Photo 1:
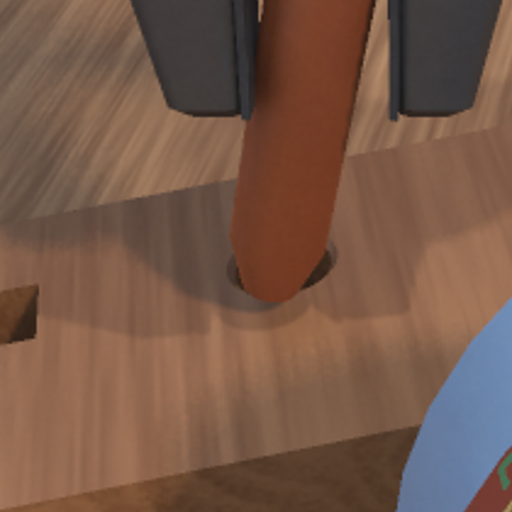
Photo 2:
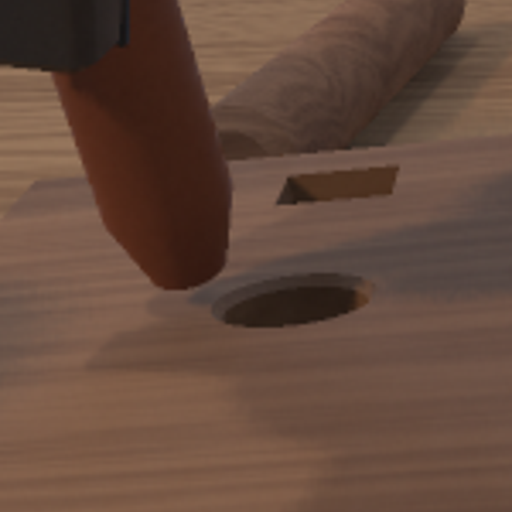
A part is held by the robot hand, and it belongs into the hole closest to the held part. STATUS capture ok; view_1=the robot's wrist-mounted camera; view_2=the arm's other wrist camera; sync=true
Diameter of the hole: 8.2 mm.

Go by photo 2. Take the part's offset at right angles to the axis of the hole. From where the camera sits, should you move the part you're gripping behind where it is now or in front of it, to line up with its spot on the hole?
In front
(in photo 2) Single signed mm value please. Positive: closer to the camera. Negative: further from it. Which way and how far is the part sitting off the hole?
-2.1
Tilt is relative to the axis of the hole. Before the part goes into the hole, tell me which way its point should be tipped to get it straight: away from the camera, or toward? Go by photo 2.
Toward
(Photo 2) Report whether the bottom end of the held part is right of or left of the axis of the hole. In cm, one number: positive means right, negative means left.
-0.56
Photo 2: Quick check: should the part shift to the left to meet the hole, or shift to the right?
It should shift to the right.
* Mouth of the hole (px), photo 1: (281, 261)
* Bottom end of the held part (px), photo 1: (270, 284)
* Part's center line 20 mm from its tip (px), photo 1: (308, 63)
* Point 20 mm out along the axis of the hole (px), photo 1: (230, 43)
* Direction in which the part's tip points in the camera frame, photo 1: [-0.20, 0.71, 0.68]
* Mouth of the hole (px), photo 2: (293, 299)
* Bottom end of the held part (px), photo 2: (188, 266)
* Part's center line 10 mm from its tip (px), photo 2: (139, 116)
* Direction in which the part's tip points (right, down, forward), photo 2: [0.25, 0.74, 0.62]
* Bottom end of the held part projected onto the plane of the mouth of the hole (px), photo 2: (193, 302)
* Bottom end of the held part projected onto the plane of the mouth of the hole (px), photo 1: (275, 305)
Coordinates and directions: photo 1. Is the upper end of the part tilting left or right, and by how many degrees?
Right, 18 degrees
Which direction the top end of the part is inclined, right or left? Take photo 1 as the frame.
It is inclined to the right.
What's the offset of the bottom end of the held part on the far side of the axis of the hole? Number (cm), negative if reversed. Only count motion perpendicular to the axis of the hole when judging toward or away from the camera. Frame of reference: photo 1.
-0.58
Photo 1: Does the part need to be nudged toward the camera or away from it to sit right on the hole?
Away from it
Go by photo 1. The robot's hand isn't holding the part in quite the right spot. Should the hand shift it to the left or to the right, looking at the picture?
It should shift it to the right.
